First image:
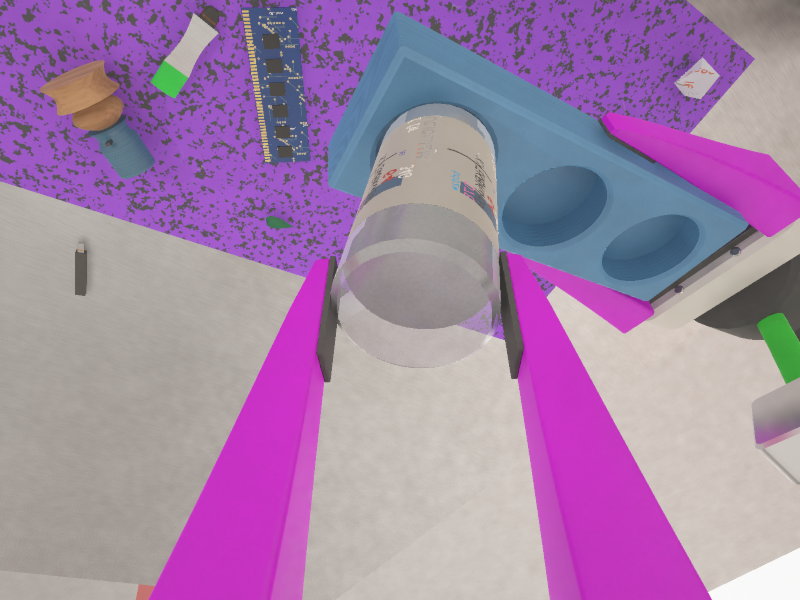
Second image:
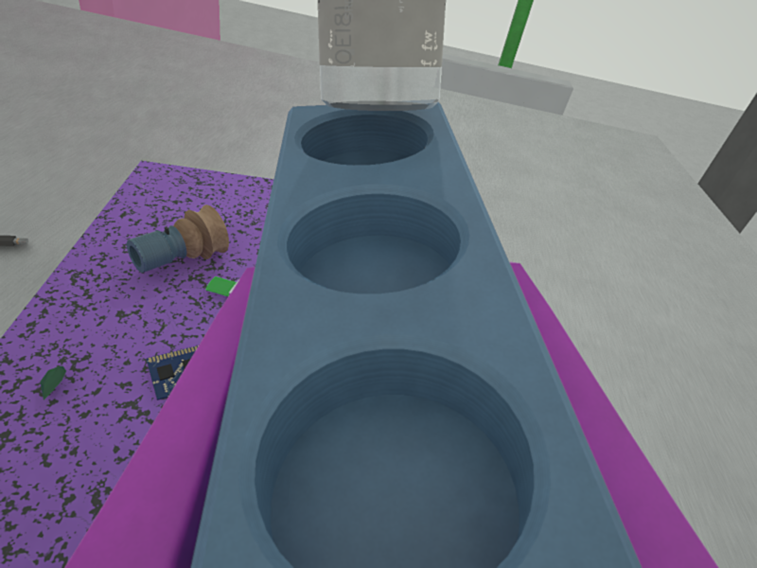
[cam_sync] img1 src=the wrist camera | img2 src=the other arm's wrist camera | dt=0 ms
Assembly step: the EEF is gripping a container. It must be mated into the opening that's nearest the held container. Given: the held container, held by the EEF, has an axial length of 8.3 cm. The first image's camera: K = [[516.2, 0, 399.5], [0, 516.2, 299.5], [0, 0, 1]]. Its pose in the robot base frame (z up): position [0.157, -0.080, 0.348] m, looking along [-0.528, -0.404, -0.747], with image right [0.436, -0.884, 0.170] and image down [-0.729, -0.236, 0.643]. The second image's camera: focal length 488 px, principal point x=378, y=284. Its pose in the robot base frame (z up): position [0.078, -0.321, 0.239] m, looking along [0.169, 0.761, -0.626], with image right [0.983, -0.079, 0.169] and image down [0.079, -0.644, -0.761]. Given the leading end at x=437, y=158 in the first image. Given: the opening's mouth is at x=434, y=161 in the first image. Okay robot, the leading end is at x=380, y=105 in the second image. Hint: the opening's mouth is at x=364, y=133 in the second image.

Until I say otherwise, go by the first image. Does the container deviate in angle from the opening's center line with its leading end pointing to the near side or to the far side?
Far side
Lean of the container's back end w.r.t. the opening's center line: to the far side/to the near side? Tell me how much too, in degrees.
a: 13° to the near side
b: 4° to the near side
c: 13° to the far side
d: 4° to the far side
a
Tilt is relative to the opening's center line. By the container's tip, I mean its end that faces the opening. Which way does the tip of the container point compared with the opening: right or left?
Right
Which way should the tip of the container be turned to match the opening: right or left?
Left
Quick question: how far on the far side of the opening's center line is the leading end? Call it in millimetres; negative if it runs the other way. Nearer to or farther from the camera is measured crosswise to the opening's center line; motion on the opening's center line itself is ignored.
-6.9
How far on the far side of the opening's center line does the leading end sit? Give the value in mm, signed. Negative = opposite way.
-6.9
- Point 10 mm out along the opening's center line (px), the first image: x=437, y=177
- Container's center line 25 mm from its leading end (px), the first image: x=431, y=193
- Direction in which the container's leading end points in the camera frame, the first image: [0.12, -0.65, 0.75]
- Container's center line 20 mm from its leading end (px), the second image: x=381, y=40
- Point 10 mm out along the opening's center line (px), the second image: x=362, y=104
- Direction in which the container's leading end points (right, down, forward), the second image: [-0.01, 0.91, 0.42]
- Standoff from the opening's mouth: 8.1 mm
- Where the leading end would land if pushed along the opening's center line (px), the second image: x=380, y=128
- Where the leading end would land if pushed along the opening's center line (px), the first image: x=434, y=145
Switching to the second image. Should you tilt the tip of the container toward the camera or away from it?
away
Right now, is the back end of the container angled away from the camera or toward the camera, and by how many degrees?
Away from the camera, 15 degrees
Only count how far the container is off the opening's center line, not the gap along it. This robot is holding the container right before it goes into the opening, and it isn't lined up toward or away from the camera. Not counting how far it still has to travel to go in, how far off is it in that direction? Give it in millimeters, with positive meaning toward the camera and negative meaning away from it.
-3.8 mm
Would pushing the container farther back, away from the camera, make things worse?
Yes
